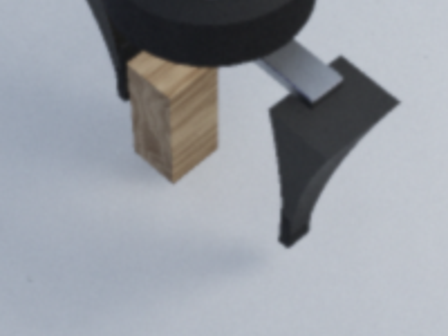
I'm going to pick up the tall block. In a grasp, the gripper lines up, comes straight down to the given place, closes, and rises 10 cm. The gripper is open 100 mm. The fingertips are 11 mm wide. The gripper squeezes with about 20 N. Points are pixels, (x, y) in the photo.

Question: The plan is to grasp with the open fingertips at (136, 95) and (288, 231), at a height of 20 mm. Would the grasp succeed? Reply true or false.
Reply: true
